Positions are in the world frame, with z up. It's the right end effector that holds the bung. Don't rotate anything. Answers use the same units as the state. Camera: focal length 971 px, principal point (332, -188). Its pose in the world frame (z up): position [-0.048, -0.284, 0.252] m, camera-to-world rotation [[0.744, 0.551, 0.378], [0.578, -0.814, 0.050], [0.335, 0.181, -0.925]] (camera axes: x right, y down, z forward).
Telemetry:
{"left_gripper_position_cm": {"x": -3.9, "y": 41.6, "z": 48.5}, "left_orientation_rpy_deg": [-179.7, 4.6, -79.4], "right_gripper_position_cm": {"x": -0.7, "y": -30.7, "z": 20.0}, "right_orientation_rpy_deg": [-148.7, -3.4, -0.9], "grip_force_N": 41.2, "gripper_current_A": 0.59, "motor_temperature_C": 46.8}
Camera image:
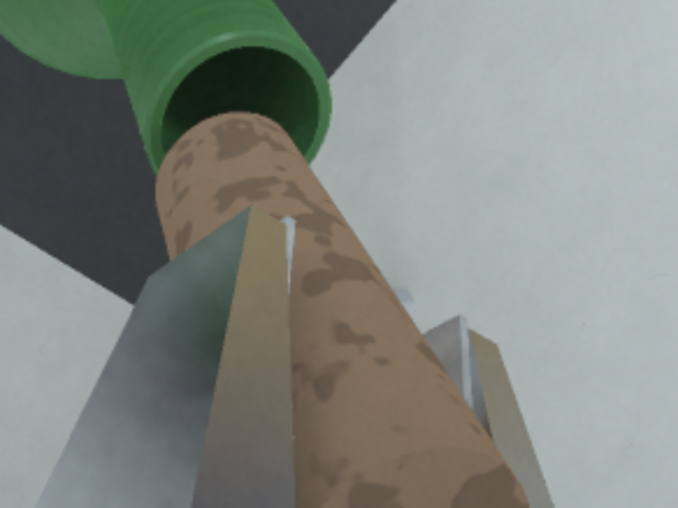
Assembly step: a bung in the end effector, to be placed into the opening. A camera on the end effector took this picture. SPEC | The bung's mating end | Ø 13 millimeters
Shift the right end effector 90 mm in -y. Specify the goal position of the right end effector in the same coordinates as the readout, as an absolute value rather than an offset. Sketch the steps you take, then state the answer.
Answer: Now at {"x": -0.7, "y": -30.7, "z": 20.0}
Move by {"x": 0.0, "y": -9.0, "z": 0.0}
x: -0.7 + 0.0 = -0.7
y: -30.7 - 9.0 = -39.7
z: 20.0 + 0.0 = 20.0
=> {"x": -0.7, "y": -39.7, "z": 20.0}
